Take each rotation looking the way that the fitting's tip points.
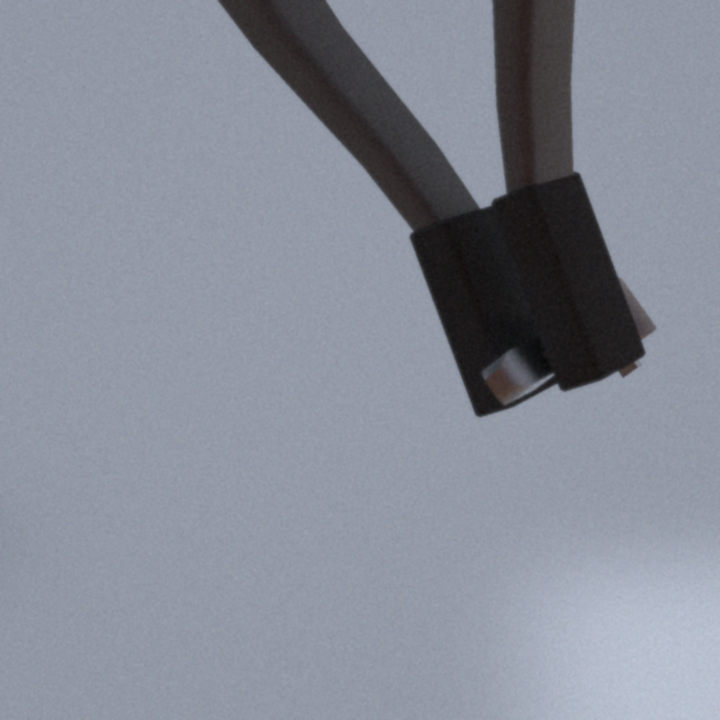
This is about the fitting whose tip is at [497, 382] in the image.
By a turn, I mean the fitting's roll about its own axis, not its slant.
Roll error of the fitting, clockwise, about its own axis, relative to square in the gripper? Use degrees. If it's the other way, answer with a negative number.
+17
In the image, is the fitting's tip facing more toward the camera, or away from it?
Toward
